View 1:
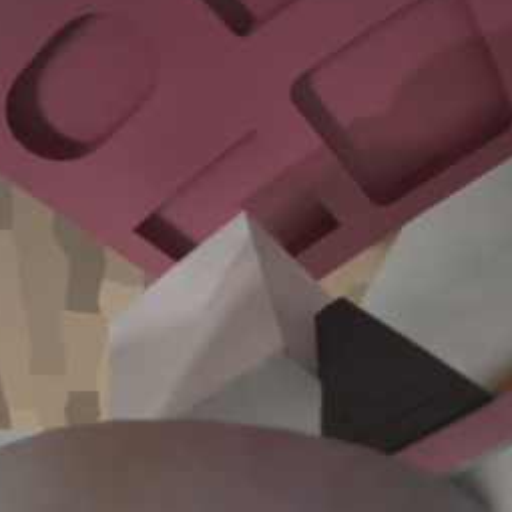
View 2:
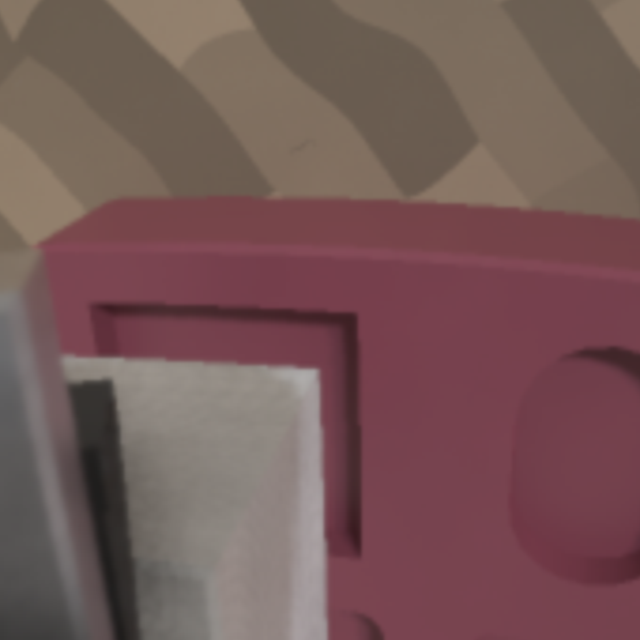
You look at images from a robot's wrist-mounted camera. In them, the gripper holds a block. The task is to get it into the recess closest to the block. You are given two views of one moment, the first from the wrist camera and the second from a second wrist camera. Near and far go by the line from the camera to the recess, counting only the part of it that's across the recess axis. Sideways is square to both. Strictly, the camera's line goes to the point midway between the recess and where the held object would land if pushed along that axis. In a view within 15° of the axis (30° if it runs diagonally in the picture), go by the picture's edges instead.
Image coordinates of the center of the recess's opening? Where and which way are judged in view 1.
(240, 225)
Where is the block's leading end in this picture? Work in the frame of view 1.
(230, 312)
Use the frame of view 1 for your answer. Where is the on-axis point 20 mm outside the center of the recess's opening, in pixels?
(254, 277)
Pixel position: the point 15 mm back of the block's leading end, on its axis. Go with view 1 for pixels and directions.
(241, 363)
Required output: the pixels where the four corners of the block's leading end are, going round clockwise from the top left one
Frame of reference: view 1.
(113, 319), (242, 213), (339, 307), (223, 384)
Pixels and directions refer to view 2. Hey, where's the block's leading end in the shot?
(169, 501)
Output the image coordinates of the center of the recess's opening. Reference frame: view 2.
(228, 432)
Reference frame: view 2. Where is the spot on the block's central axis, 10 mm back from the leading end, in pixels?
(138, 550)
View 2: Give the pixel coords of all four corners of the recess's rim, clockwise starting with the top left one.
(88, 302), (357, 313), (361, 560), (126, 527)
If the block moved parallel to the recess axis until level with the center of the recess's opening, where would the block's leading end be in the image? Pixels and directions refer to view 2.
(246, 396)
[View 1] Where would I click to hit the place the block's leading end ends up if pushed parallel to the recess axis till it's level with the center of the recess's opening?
(214, 232)
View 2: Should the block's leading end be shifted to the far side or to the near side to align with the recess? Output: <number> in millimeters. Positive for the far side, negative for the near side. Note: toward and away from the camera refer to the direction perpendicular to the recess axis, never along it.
7.0
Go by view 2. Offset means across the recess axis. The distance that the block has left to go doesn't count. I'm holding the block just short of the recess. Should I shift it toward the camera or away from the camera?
I should shift it away from the camera.
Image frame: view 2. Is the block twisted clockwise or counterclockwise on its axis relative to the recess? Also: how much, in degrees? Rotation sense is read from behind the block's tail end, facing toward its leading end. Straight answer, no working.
0 degrees
